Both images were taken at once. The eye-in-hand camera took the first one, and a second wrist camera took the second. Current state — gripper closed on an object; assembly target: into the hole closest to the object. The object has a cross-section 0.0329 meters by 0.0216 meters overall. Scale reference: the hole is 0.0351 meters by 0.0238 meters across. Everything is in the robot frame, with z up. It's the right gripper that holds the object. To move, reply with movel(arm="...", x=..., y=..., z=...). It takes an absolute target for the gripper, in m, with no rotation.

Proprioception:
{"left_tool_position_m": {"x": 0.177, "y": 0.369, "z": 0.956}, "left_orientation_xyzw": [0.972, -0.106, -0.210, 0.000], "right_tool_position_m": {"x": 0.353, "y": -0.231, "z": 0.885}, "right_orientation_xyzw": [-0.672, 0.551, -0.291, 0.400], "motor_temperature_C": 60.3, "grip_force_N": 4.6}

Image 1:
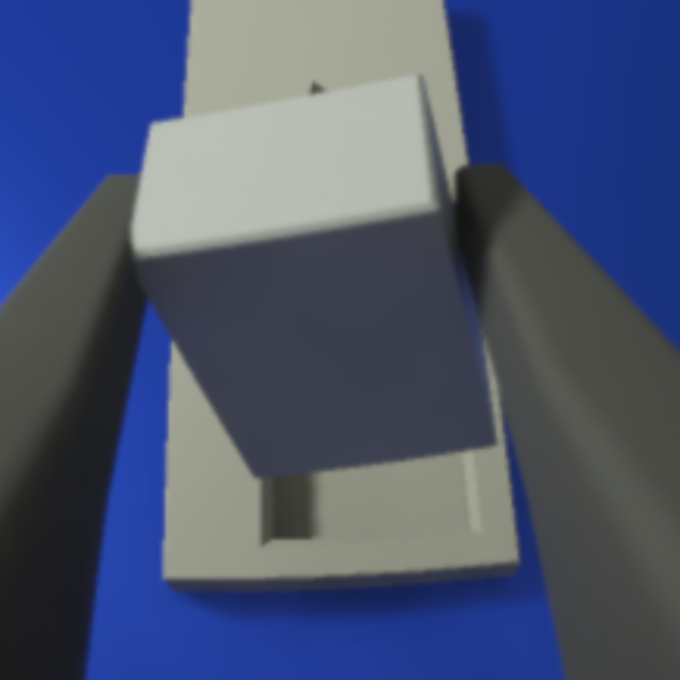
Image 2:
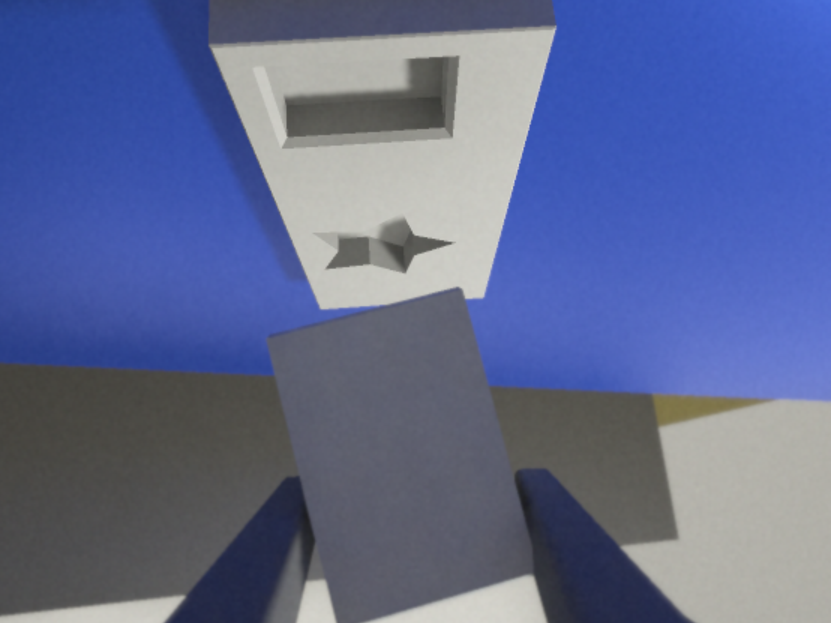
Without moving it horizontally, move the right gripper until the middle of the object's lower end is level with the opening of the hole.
movel(arm="right", x=0.353, y=-0.231, z=0.838)
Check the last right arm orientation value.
[-0.672, 0.551, -0.291, 0.400]
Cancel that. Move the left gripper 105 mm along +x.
movel(arm="left", x=0.282, y=0.369, z=0.956)
